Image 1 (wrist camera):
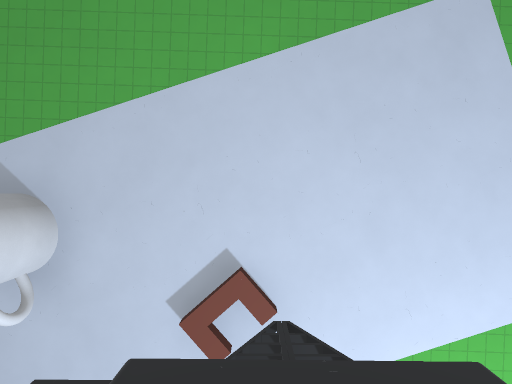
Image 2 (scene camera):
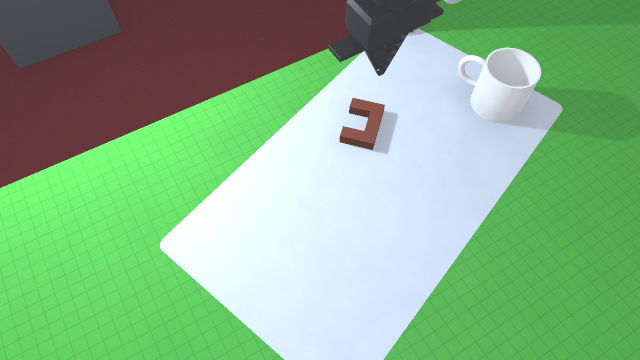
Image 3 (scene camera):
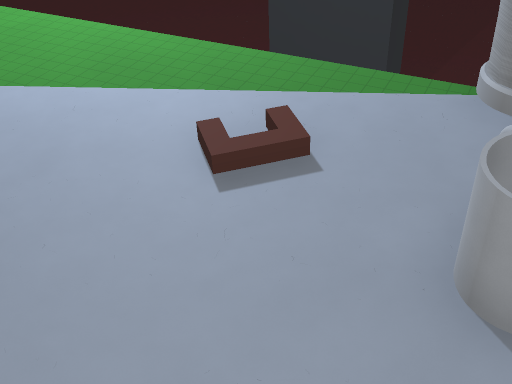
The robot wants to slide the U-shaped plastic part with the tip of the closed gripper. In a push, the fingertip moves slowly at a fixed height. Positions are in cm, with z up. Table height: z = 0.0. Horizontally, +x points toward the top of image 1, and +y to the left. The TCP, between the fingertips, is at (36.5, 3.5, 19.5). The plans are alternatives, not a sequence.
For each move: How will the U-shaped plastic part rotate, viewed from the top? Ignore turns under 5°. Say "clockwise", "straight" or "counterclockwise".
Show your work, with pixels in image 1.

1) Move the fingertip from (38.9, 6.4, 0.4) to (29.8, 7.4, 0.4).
Center of mass: (225, 311)
Path: (237, 223) to (228, 318)
Looking along the push, its line passes 0.3 cm left of the center of mass.
The fingertip meets that side 47° from head-on, so it slides along it, and the force ends up left of the center of mass.
That turns it clockwise.
Answer: clockwise

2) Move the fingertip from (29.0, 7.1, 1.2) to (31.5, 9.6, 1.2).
Center of mass: (225, 311)
Path: (230, 329) to (203, 303)
Looking along the push, its line passes 0.8 cm left of the center of mass.
Pushing on the left turns it clockwise.
Answer: clockwise

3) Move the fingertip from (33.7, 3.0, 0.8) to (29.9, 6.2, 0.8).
Center of mass: (225, 311)
Path: (273, 279) to (240, 318)
Looking along the push, its line passes 1.5 cm left of the center of mass.
Pushing on the left turns it clockwise.
Answer: clockwise
